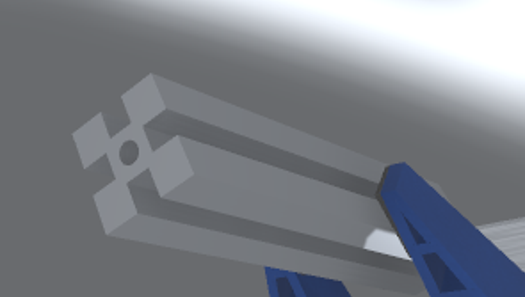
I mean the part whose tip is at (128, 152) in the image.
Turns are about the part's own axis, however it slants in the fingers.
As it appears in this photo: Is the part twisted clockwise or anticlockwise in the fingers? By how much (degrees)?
18 degrees anticlockwise
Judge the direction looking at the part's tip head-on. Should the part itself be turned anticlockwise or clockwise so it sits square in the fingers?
Clockwise
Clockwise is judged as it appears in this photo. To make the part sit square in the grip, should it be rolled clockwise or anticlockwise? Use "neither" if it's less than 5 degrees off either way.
Clockwise
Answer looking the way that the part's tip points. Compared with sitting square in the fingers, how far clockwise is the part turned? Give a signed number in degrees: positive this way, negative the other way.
18
